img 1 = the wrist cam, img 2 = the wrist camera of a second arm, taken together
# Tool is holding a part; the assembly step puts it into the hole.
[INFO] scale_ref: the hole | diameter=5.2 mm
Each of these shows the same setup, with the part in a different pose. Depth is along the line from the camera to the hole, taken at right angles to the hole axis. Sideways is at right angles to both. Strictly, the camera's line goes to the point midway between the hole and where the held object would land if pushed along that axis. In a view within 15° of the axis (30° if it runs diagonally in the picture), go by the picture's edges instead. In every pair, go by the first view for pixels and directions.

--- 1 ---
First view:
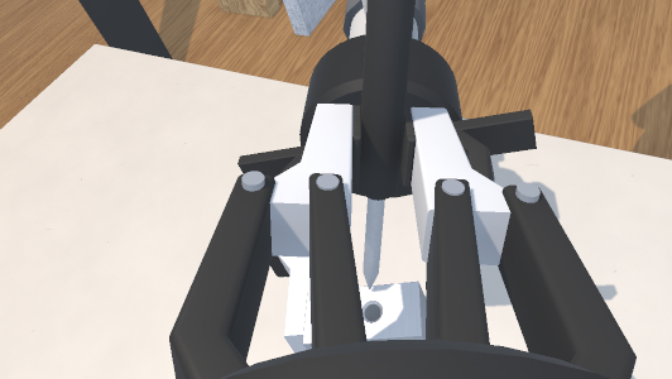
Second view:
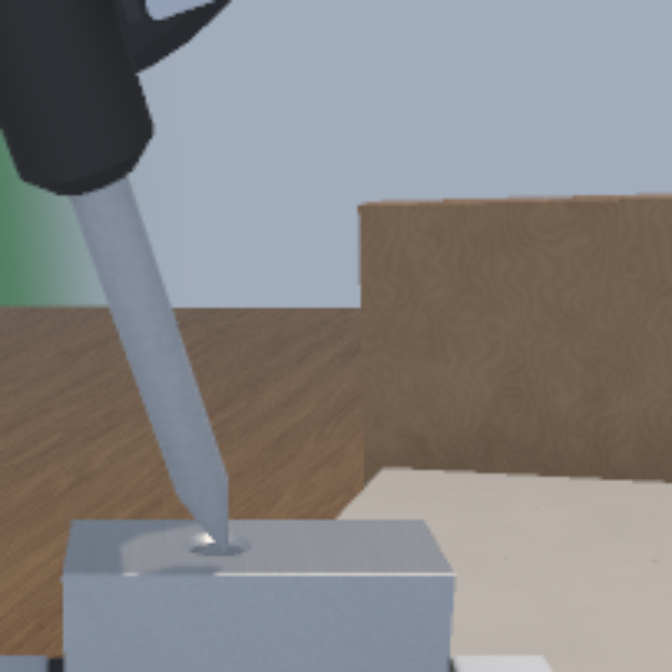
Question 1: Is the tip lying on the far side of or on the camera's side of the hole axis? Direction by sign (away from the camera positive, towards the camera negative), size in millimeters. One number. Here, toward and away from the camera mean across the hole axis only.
6
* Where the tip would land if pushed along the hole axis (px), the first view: (371,291)

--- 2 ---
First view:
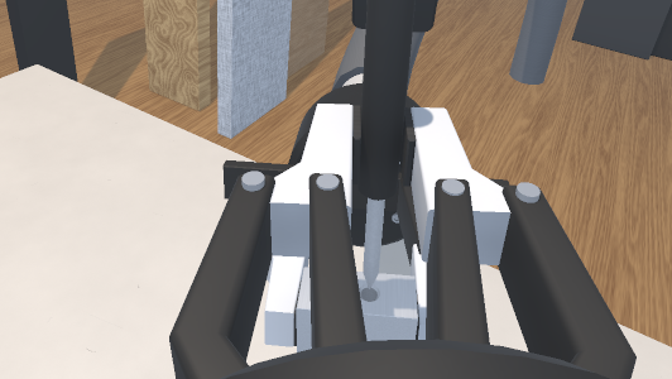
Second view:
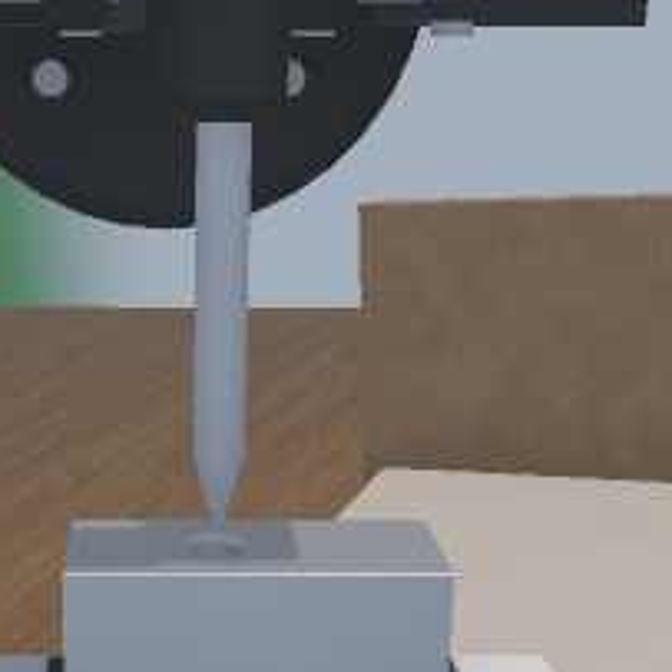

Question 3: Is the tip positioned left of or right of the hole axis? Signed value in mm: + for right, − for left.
0

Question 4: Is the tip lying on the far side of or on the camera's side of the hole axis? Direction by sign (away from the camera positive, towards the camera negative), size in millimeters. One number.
0
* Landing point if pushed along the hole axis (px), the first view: (369,292)

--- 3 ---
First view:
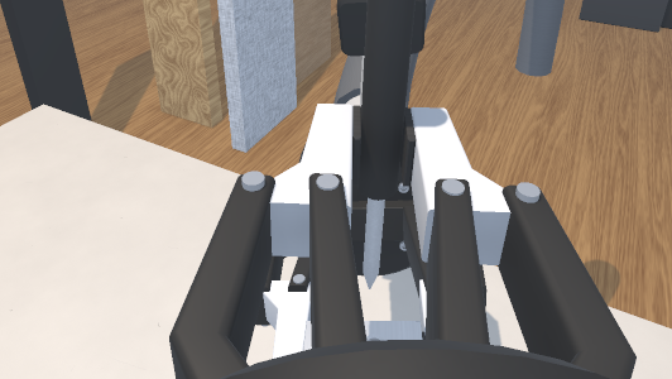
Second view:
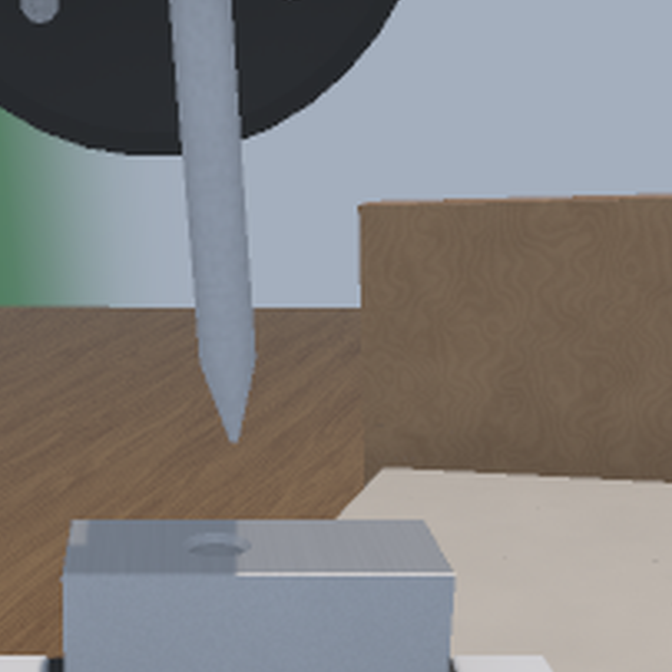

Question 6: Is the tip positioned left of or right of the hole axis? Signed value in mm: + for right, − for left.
0

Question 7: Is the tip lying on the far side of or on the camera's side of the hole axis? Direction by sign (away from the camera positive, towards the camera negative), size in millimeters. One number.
9
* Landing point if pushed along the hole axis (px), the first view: (371,317)

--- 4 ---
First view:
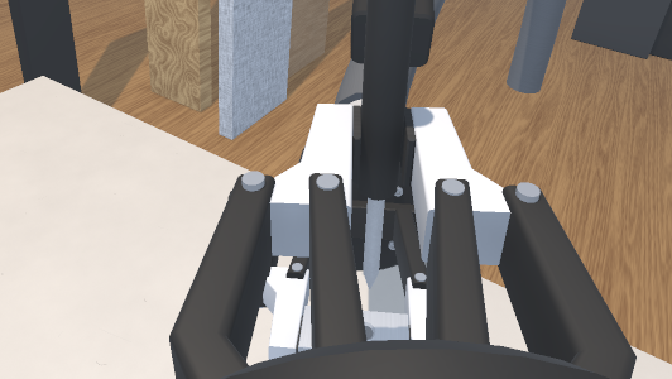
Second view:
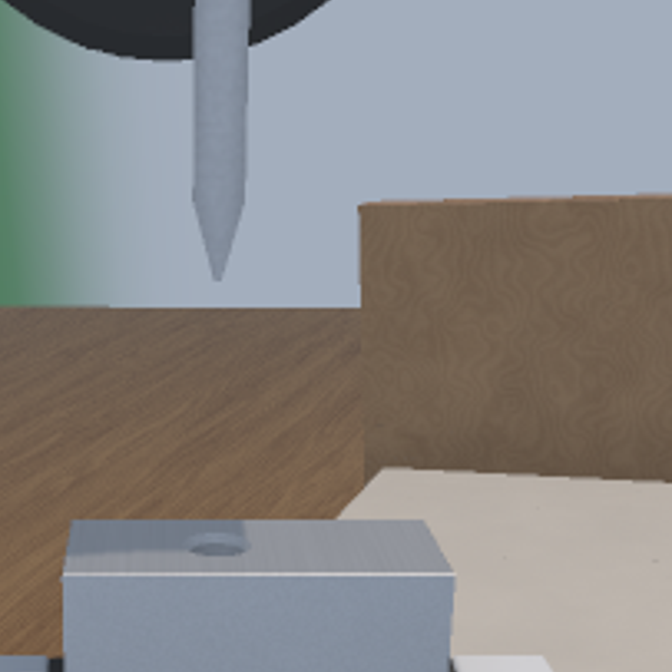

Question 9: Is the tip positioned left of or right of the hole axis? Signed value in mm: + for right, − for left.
0

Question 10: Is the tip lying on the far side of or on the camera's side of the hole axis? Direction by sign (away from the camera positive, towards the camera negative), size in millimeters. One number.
-4
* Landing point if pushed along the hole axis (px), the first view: (365,341)

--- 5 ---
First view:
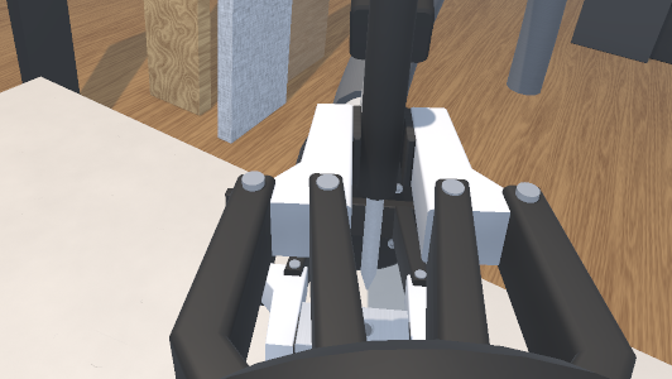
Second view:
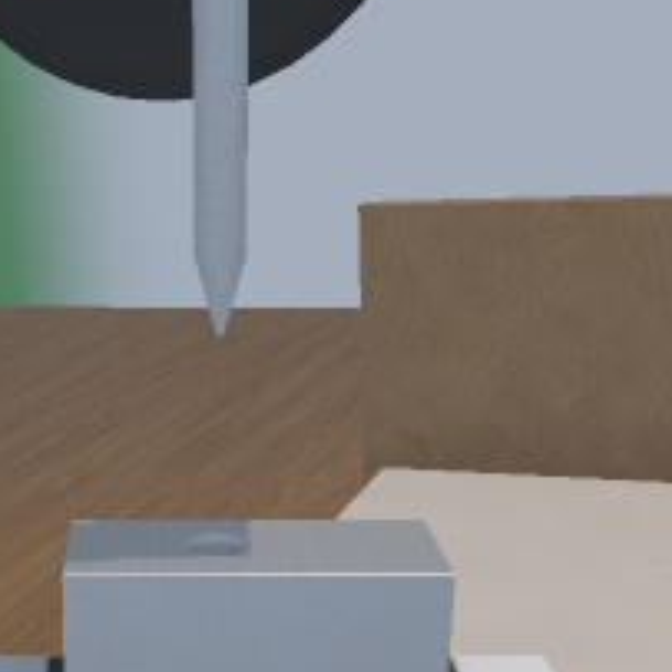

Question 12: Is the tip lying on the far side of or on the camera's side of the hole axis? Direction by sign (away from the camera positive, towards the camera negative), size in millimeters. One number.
-2
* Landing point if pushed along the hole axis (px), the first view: (363,333)

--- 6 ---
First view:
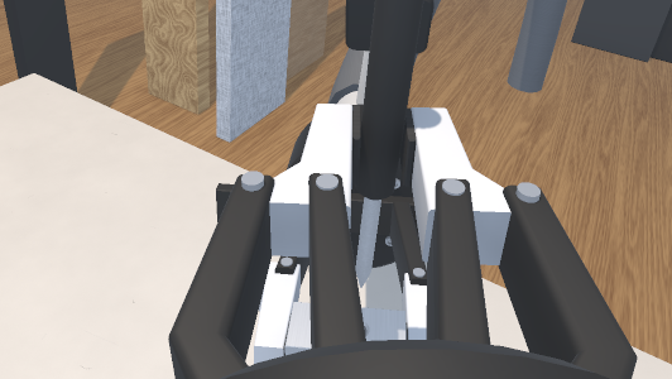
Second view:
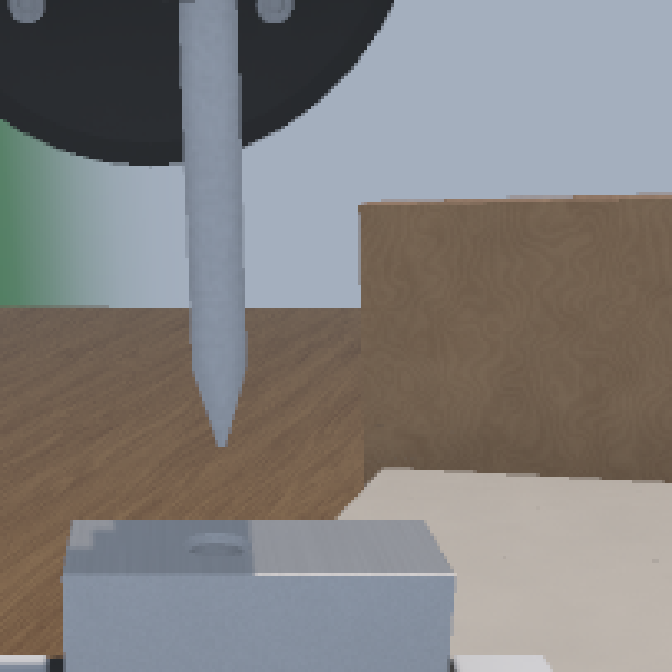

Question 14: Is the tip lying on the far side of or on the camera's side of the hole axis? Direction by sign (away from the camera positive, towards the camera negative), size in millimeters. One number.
6
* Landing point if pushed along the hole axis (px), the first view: (359,312)
